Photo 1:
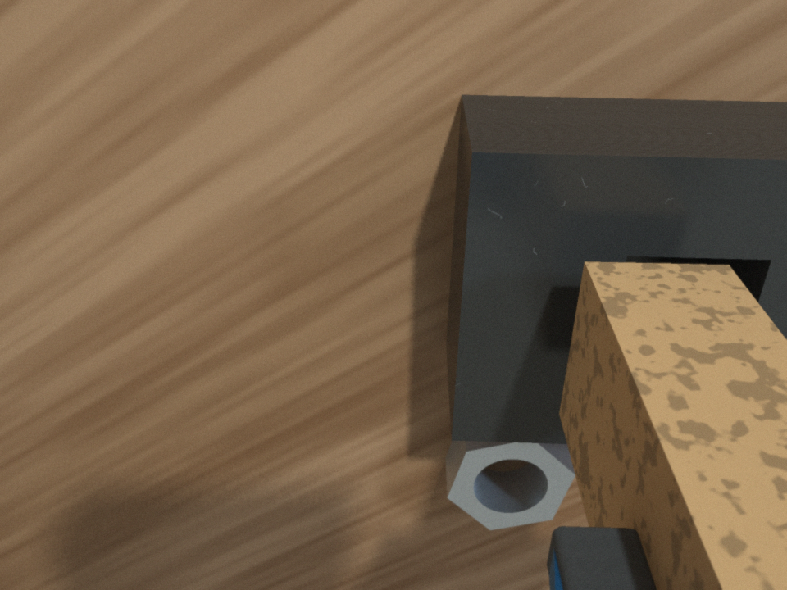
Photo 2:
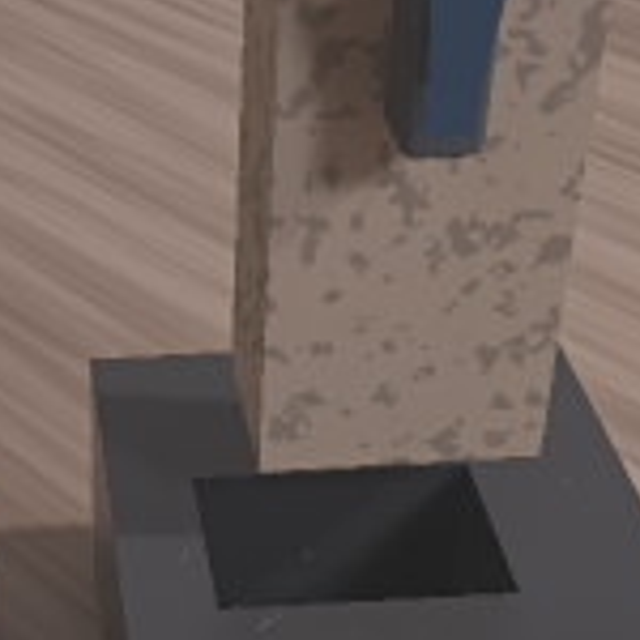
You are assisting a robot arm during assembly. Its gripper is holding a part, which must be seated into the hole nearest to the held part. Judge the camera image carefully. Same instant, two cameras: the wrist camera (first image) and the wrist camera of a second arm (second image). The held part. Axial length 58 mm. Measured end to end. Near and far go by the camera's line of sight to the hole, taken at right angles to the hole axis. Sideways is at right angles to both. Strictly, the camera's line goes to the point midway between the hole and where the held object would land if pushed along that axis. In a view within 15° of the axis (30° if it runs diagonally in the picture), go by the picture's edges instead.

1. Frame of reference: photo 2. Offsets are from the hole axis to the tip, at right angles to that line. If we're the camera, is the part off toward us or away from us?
away from us
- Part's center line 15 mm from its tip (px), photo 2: [389, 287]
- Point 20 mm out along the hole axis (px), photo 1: [720, 413]
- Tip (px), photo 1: [638, 343]
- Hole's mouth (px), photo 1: [679, 337]
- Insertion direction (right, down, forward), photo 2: [0.05, 0.80, 0.60]
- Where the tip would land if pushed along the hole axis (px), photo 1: [624, 313]
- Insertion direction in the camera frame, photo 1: [0.03, -0.51, 0.86]
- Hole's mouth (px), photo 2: [347, 532]
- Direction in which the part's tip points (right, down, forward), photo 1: [0.02, -0.51, 0.86]
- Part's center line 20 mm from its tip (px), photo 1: [677, 427]
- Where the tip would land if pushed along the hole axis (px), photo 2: [372, 475]
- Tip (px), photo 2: [378, 408]
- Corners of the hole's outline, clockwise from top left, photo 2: [191, 477], [466, 462], [520, 593], [217, 609]
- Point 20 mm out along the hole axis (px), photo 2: [361, 373]
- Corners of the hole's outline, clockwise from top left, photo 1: [627, 256], [771, 259], [725, 409], [597, 405]
